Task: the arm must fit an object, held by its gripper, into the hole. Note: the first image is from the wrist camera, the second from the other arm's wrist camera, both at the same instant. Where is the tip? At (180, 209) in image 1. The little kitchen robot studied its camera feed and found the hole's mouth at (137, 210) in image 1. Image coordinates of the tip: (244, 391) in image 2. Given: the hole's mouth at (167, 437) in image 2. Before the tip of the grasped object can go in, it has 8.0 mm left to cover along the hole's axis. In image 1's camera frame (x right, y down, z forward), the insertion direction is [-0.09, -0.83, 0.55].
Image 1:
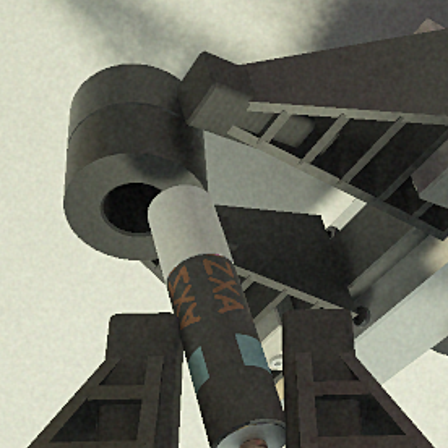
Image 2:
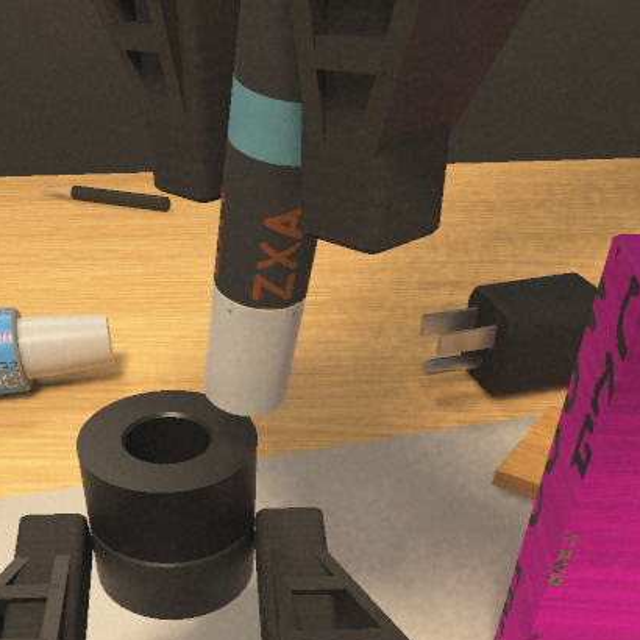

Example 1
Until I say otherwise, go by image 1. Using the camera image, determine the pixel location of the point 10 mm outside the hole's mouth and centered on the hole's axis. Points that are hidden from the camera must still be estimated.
(137, 254)

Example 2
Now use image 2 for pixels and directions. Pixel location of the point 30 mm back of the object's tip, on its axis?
(282, 140)

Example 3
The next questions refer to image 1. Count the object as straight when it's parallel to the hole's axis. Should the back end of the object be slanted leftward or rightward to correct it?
It should be slanted leftward.

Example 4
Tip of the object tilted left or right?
Left

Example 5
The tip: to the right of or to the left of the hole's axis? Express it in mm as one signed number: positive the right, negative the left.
7

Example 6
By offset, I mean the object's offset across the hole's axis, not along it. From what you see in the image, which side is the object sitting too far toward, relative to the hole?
The right

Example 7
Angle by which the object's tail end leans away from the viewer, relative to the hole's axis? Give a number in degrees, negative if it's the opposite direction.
-1

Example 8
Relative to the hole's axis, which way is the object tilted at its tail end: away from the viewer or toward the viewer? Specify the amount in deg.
Toward, 1 deg

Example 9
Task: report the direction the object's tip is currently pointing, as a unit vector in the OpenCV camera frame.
[-0.26, -0.81, 0.53]

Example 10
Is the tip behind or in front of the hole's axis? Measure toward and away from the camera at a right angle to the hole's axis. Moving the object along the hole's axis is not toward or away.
In front

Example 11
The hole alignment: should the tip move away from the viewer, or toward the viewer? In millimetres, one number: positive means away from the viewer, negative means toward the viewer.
8

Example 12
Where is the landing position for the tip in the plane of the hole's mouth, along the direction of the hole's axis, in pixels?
(178, 175)

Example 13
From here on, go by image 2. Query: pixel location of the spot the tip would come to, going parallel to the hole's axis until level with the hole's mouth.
(243, 444)

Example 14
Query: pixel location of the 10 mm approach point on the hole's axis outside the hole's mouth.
(162, 370)

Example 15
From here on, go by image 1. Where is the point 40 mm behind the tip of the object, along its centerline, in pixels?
(244, 419)

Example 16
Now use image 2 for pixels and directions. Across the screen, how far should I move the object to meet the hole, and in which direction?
10 mm to the left

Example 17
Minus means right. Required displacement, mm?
10 mm

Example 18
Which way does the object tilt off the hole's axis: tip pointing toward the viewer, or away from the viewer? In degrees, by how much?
Away, 8 deg

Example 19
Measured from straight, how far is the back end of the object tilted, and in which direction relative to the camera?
8°, toward the camera
